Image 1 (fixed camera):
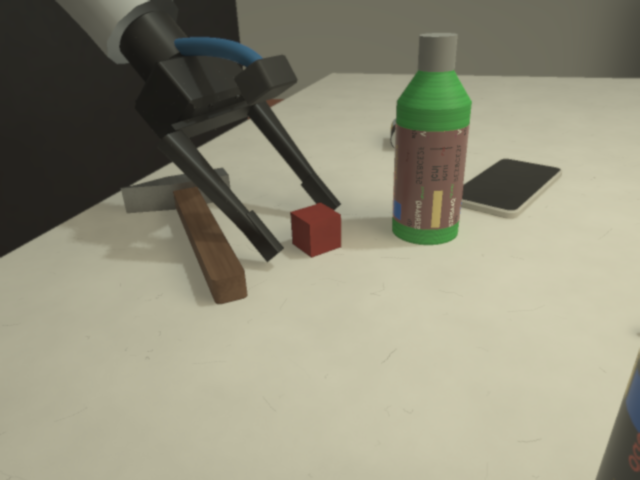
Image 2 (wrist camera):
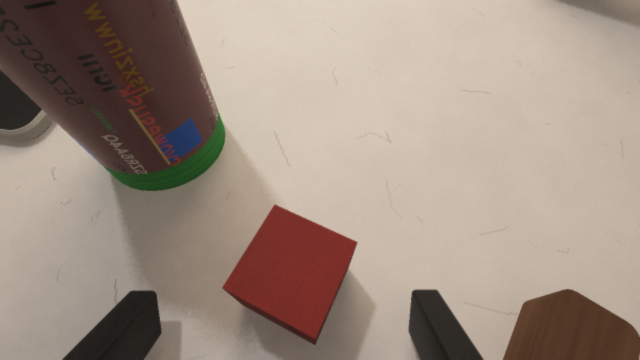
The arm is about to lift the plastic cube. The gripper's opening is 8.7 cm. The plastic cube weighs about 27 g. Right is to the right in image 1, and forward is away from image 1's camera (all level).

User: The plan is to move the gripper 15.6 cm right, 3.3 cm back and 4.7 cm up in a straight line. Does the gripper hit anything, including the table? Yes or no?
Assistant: Yes
